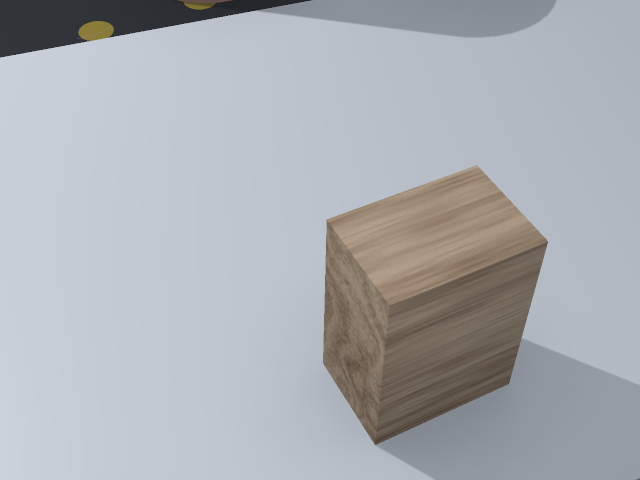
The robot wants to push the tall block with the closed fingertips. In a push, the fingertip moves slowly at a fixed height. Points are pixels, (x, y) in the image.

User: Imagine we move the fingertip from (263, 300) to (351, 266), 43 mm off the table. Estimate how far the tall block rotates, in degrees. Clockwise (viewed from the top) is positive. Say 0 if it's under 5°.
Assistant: 17
